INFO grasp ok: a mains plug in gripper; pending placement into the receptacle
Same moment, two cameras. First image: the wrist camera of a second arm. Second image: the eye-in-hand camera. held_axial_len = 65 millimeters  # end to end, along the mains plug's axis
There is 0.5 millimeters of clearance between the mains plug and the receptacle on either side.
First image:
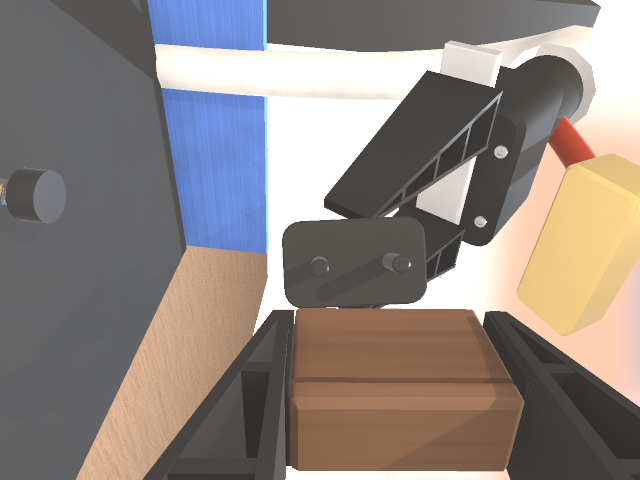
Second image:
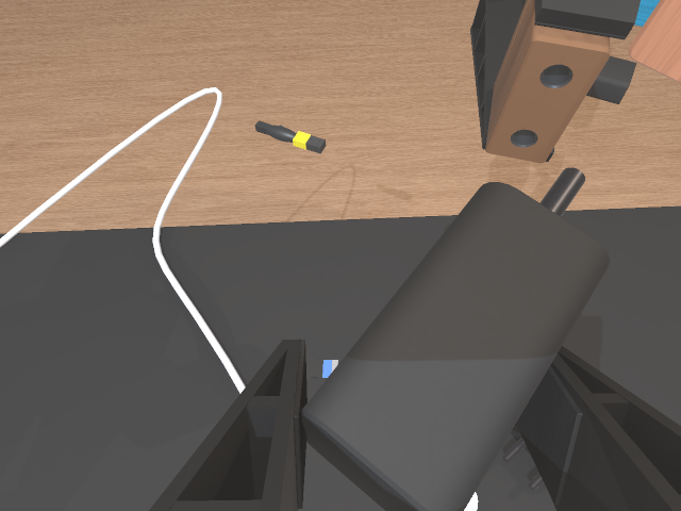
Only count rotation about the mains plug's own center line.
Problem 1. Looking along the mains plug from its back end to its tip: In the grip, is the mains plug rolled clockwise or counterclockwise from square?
Clockwise
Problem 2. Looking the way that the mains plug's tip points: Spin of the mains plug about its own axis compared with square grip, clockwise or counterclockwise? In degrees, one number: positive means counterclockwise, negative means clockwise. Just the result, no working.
-4
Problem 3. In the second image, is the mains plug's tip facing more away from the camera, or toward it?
Away
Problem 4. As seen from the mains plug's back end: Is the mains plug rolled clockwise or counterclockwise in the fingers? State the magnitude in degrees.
Clockwise, 4°
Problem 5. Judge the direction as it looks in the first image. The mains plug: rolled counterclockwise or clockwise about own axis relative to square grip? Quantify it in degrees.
Counterclockwise, 4°
